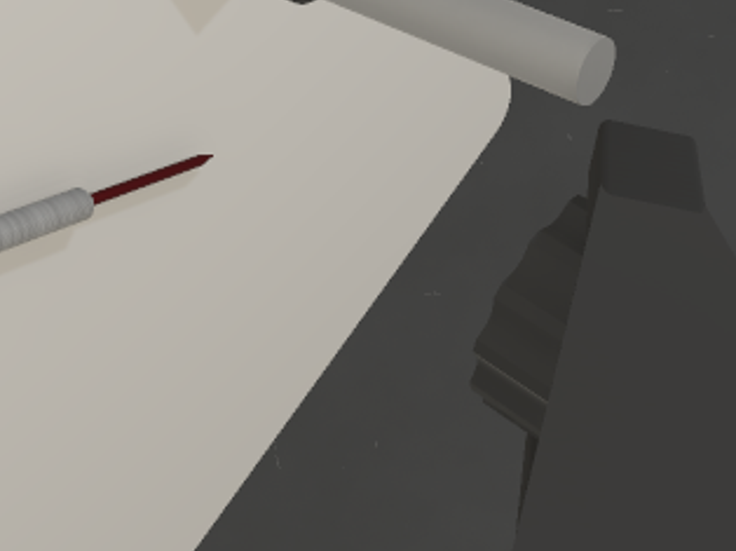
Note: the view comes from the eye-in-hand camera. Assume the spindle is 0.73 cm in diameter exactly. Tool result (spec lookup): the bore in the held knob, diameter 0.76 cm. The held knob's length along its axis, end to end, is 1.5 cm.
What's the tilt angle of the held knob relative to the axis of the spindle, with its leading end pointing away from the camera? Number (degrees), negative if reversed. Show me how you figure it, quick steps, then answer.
If it were straight, the held knob would be seen about 67° from end-on
It's seen about 69° from end-on
Its back end leans 69 - 67 = 2° farther from the camera, so its leading end points closer to the camera
=> -2

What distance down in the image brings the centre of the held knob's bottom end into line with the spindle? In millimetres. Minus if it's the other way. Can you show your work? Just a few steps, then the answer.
Leading end at (551, 293), spindle at (596, 71)
Gap along the axis ≈ 1.7 mm
Pushed straight on, it lands at (537, 287)
Its miss has a component of 220.9 px down in the image
Scale that way ≈ 9.86 px/mm
Offset = 220.9 / 9.86 = 22.4 mm
=> -22.4

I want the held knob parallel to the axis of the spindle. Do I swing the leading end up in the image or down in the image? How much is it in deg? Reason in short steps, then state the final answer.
Leading end at (551, 293)
10 mm back along its center line: (629, 343)
If it were straight, that would be at (634, 332)
The difference has a component of 12.1 px down in the image
At about 9.99 px/mm, that's 12.1 / 9.99 = 1.2 mm
Its back end leans asin(1.2 / 10) = 7° that way, so its leading end points up in the image
=> 7° down

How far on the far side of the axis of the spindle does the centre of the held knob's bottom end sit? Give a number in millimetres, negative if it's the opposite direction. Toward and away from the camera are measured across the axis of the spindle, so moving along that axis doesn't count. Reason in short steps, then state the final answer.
Leading end at (551, 293), spindle at (596, 71)
Gap along the axis ≈ 1.7 mm
Pushed straight on, it lands at (537, 287)
Its miss has a component of 32.6 px farther from the camera
Scale that way ≈ 4.02 px/mm
Offset = 32.6 / 4.02 = 8.1 mm
=> 8.1

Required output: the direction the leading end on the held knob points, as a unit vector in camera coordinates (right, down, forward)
[-0.82, -0.46, 0.34]
